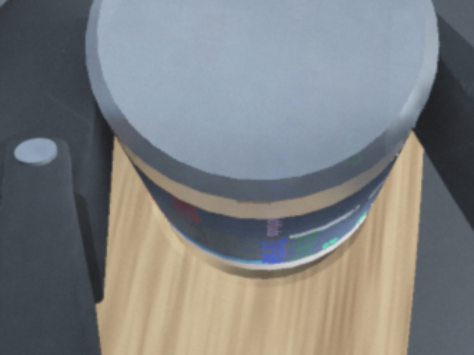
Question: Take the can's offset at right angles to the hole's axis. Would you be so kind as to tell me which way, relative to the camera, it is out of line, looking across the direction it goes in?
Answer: Toward the camera

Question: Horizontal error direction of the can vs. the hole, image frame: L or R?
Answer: L

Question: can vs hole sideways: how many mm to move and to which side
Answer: 0.6 mm, right

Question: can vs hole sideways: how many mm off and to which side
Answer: 0.6 mm, left

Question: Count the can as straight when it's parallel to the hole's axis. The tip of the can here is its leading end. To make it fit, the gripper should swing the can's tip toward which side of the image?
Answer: Left
